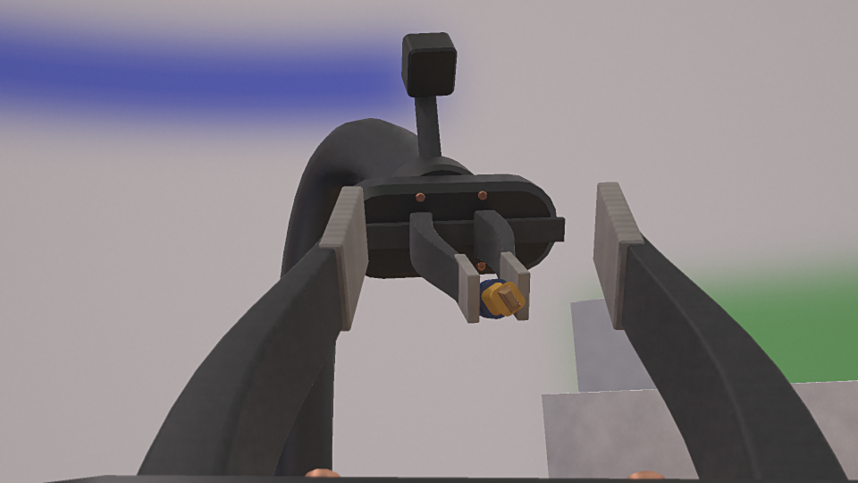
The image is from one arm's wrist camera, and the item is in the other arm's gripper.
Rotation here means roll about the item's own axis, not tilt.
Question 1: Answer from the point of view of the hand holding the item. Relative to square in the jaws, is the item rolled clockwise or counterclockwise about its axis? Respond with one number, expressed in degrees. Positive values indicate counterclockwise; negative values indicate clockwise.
-31
